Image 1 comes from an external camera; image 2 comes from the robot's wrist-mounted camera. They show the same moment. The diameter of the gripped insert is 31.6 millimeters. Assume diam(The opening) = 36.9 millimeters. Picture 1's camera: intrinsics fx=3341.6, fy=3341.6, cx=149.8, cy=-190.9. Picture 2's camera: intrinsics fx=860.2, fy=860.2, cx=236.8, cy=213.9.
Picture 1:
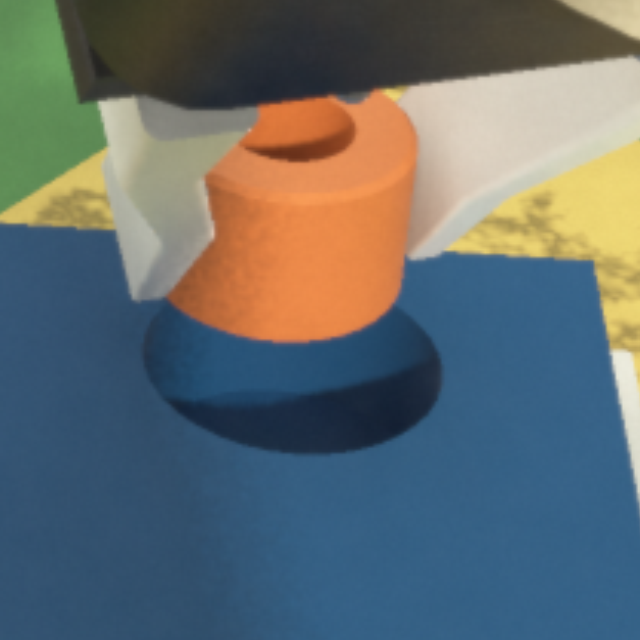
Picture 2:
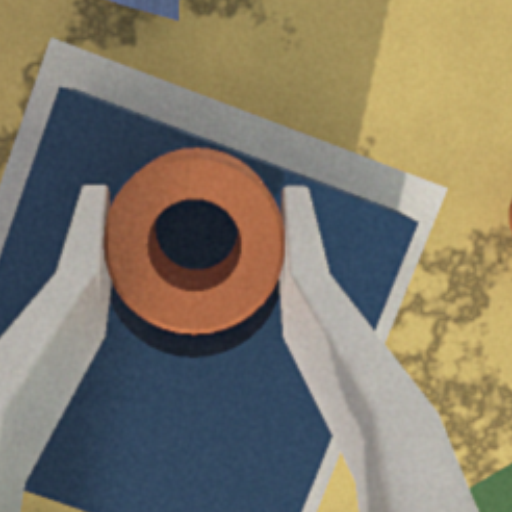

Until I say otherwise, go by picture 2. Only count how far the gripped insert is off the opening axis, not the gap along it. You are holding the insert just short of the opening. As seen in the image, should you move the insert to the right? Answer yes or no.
No
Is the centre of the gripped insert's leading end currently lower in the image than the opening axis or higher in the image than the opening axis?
higher
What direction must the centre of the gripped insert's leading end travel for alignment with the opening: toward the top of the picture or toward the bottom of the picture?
down
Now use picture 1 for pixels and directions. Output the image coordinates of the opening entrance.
(292, 359)
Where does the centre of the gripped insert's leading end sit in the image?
(274, 265)
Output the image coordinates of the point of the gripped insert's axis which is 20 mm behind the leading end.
(289, 128)
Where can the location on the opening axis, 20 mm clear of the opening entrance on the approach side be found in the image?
(307, 223)
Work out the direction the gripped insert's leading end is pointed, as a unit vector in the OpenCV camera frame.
[-0.07, 0.89, 0.45]
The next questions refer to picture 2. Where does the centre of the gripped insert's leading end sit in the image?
(196, 229)
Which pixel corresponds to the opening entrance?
(193, 270)
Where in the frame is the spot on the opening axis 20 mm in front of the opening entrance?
(191, 290)
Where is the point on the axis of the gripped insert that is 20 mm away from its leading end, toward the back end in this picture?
(194, 244)
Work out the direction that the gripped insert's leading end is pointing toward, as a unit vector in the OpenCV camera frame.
[-0.03, -0.12, 0.99]
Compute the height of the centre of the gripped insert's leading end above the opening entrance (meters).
0.0074 m
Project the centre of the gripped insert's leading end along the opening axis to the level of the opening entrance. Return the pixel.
(197, 224)
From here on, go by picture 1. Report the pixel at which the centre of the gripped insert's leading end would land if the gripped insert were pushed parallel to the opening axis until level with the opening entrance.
(269, 313)
